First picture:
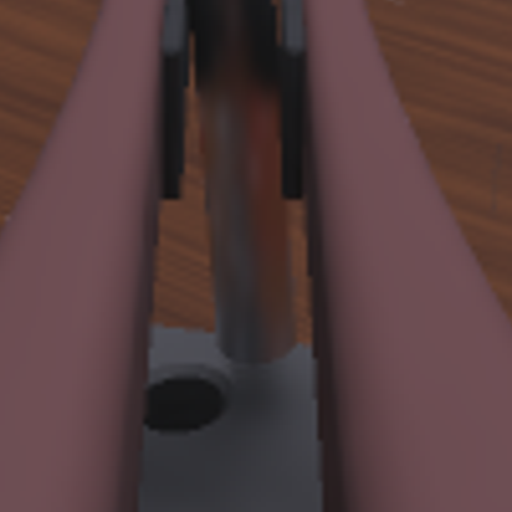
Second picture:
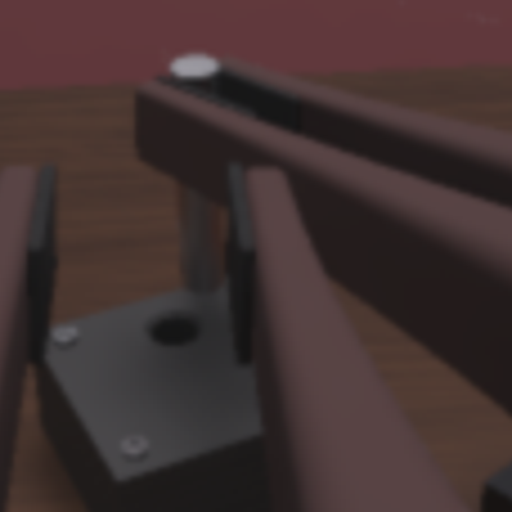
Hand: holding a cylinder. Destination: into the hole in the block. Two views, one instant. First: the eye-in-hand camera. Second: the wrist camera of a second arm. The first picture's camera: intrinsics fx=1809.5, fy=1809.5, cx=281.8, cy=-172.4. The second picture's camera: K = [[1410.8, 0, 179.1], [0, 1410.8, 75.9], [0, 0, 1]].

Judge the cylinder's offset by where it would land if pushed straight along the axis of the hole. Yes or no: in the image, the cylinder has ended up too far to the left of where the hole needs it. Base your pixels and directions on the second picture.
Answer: No
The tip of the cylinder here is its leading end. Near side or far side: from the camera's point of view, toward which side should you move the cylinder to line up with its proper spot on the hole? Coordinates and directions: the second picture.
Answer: Near side
